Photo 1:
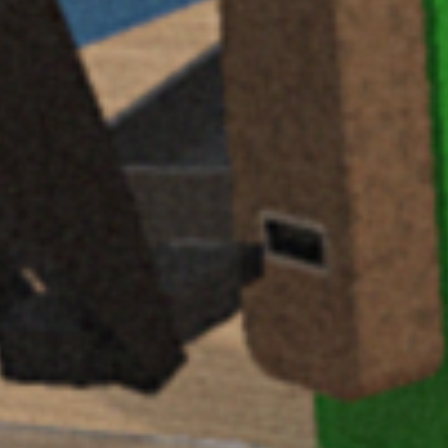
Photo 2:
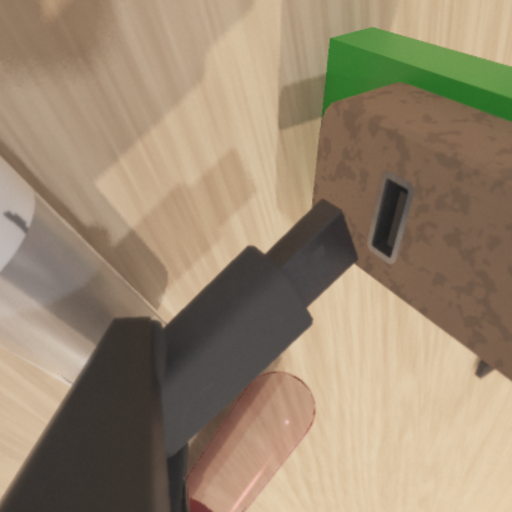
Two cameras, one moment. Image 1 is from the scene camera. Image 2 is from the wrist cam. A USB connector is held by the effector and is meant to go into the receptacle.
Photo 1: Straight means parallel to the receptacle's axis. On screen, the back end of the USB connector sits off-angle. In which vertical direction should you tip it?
Up

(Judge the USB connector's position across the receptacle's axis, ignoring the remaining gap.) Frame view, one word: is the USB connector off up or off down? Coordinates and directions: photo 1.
up

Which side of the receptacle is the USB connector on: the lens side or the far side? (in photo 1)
the far side

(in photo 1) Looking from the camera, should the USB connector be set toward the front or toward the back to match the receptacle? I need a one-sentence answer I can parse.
It should be set toward the front.

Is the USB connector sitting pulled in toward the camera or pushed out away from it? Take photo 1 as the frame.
Pushed out away from the camera, 2 mm.

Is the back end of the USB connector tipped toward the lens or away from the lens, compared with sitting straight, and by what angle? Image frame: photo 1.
Toward the lens, 27°
